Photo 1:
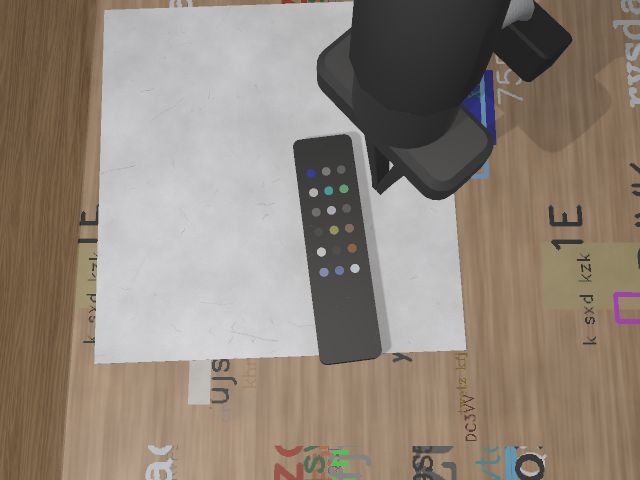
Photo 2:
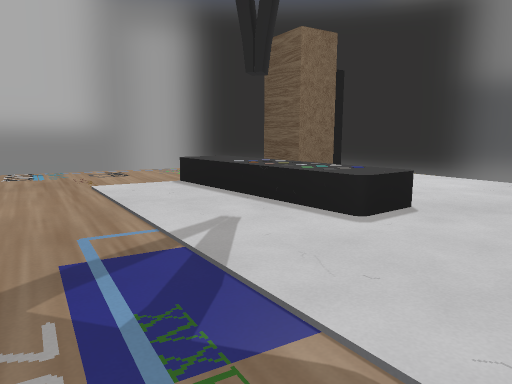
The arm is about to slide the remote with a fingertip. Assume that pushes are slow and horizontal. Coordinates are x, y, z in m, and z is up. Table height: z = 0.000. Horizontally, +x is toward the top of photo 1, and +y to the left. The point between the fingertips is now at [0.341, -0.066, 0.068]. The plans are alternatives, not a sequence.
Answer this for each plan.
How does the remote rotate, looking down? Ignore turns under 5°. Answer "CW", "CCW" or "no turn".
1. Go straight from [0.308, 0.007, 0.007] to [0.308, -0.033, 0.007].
no turn
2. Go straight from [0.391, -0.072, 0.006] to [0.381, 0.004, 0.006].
CCW
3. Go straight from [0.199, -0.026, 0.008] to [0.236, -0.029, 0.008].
no turn
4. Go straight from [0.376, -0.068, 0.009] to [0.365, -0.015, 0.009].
CCW
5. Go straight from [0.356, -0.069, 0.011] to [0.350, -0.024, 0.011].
CCW
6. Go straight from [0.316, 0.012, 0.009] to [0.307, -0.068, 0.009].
CW
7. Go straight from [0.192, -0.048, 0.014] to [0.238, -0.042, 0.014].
no turn
